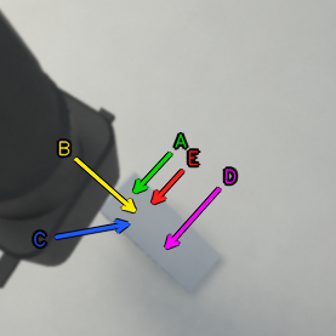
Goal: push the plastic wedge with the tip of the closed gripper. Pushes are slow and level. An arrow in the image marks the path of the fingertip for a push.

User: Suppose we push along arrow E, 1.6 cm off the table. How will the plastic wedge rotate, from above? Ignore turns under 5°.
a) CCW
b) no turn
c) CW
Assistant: a
